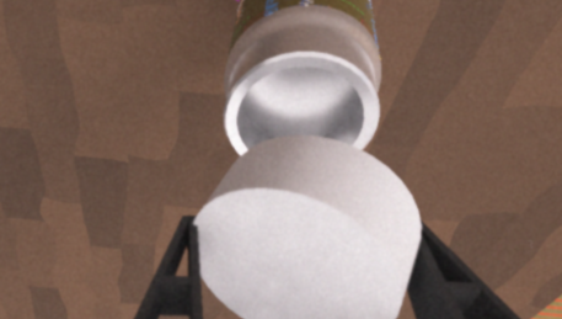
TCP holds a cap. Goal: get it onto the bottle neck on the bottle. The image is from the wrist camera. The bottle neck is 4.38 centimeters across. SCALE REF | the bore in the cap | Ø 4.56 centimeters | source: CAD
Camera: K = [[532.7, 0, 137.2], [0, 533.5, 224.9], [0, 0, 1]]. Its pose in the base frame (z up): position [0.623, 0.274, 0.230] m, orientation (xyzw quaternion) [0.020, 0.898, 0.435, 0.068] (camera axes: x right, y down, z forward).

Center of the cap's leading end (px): (313, 217)
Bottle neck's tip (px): (298, 122)
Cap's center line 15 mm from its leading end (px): (294, 257)
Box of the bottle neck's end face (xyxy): [226, 56, 376, 176]
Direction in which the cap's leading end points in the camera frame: [0.50, -0.63, 0.59]

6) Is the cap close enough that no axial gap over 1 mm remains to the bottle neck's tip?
No
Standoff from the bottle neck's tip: 34 mm
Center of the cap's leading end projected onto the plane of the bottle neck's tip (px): (313, 136)

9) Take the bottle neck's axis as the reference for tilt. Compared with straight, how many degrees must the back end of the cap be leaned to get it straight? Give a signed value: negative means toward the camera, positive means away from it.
+4°

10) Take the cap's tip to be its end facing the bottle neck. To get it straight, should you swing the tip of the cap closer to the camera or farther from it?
closer

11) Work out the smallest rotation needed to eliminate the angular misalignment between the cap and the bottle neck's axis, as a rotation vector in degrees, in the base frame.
[-2, -17, -2]

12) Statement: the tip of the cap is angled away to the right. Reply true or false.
true

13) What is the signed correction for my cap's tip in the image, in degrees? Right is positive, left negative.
-17°

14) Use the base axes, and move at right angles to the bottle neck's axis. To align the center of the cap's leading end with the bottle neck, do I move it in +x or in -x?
+x

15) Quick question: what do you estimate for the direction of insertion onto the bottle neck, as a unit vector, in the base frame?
[-0.11, 0.10, -0.99]

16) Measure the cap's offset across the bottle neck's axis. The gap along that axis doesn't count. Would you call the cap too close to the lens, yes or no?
No

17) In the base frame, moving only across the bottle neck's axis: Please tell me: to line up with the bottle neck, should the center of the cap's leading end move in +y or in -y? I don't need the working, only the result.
-y
